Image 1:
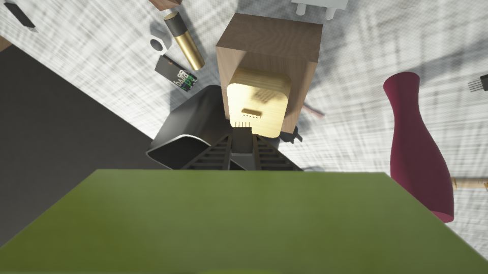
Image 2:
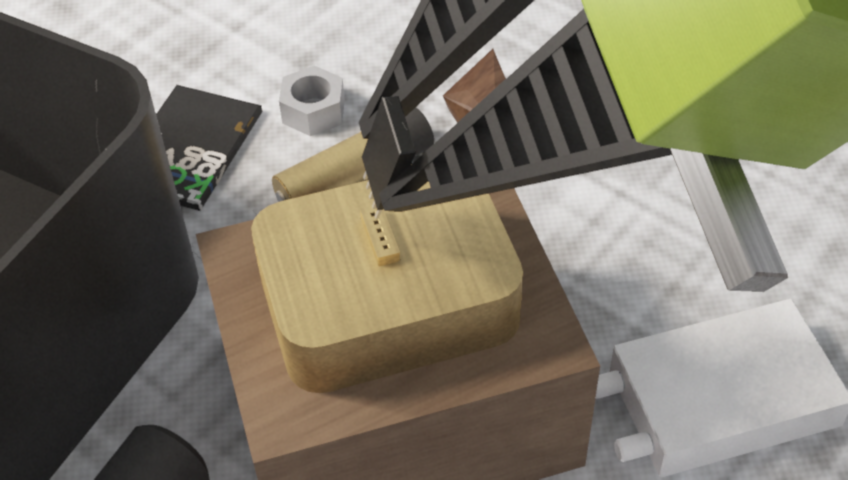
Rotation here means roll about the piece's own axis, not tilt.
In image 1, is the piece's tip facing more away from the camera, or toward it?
Away
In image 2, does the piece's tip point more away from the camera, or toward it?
Away
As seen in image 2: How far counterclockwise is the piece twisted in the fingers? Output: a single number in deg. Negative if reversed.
0
